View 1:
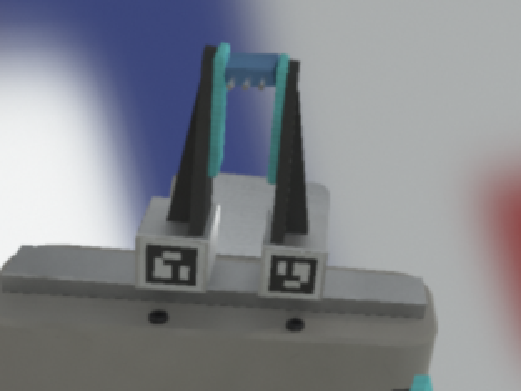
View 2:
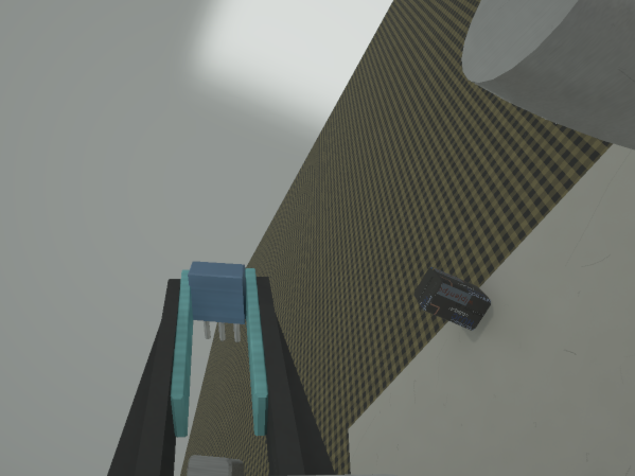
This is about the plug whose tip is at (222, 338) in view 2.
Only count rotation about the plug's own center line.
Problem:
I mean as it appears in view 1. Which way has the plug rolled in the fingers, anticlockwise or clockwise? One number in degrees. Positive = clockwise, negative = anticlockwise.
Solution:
-11

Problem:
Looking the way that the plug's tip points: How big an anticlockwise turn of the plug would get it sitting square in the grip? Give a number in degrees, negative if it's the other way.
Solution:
11

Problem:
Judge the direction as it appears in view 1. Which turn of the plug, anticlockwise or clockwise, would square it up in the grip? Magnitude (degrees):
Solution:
11° clockwise

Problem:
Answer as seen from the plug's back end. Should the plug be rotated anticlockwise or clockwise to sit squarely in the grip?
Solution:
anticlockwise
